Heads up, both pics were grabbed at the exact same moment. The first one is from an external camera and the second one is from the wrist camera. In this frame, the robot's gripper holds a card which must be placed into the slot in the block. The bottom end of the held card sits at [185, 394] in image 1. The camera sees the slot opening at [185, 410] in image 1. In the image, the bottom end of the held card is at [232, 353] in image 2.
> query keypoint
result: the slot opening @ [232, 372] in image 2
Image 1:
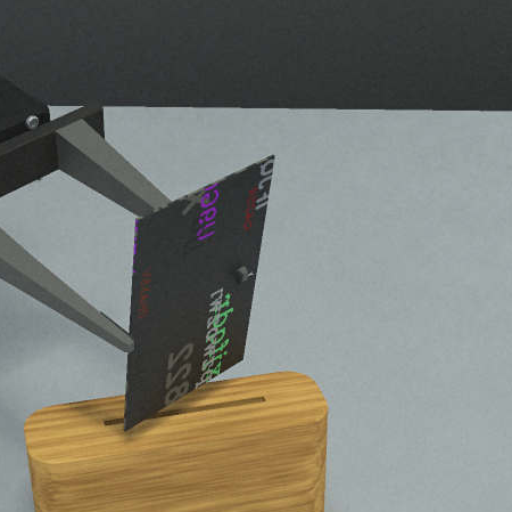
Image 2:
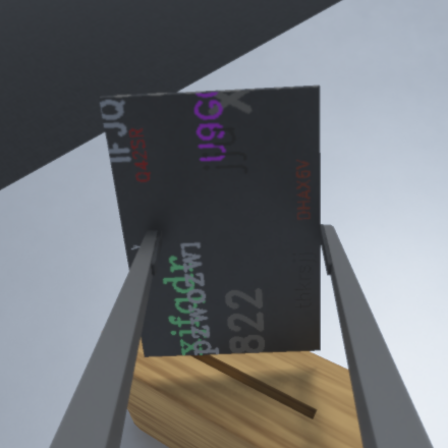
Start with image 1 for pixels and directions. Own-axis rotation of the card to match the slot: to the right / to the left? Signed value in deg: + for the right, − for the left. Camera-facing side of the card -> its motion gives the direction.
-31.0
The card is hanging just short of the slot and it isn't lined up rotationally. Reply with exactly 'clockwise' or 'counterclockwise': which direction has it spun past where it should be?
counterclockwise
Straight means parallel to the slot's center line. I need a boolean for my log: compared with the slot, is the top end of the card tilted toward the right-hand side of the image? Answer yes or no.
yes
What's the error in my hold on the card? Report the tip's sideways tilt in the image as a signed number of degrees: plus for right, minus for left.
-6.1°
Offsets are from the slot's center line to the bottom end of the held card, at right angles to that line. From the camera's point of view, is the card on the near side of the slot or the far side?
The near side.
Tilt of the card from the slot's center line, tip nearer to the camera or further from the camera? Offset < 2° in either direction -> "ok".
Further
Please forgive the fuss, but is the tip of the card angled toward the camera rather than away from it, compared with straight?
No
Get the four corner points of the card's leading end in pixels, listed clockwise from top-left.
[126, 428], [238, 360], [240, 362], [128, 430]
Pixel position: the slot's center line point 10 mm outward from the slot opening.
[184, 386]
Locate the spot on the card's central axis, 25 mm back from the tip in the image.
[191, 340]
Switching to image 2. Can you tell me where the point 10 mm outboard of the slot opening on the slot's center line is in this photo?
[228, 354]
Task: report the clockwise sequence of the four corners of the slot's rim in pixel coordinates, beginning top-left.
[164, 331], [317, 409], [312, 419], [158, 339]
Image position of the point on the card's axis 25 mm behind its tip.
[226, 288]
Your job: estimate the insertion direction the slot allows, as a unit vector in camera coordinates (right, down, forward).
[0.11, 0.80, 0.59]
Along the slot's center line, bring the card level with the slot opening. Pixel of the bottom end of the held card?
[235, 367]
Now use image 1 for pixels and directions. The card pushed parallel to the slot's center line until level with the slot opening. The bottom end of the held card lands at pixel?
[186, 413]
